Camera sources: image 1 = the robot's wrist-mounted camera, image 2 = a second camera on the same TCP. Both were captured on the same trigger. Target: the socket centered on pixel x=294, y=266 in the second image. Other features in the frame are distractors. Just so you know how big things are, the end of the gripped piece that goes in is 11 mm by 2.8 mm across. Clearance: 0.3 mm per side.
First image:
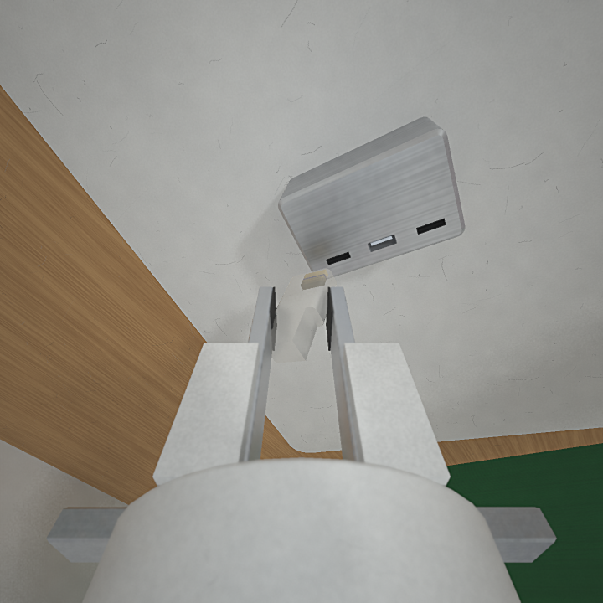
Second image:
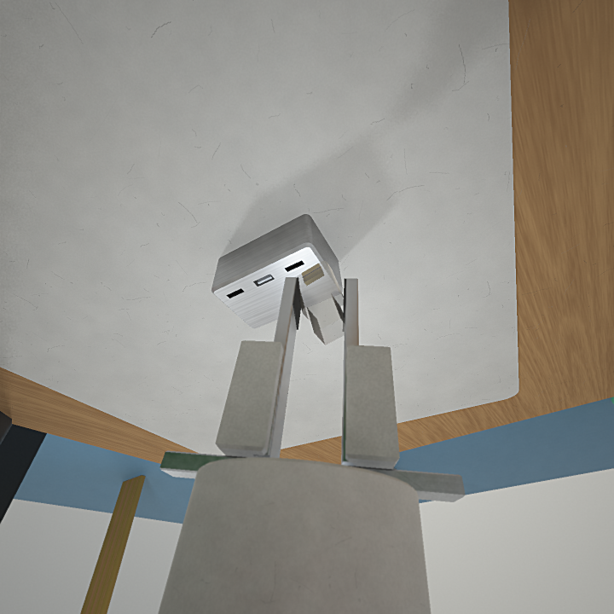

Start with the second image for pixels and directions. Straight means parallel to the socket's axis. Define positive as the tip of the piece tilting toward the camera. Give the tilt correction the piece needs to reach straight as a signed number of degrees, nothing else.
5.1

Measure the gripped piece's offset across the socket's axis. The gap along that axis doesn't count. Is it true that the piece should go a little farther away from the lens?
Yes

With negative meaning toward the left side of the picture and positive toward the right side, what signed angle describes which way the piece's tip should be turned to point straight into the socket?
+8.9°

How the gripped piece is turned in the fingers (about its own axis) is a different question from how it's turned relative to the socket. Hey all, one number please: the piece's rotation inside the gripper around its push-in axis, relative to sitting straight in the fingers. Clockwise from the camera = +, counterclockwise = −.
-27.4°

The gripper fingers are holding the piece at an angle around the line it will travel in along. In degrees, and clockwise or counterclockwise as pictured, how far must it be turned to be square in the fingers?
27.4 degrees, clockwise

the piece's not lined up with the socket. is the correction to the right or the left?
to the left
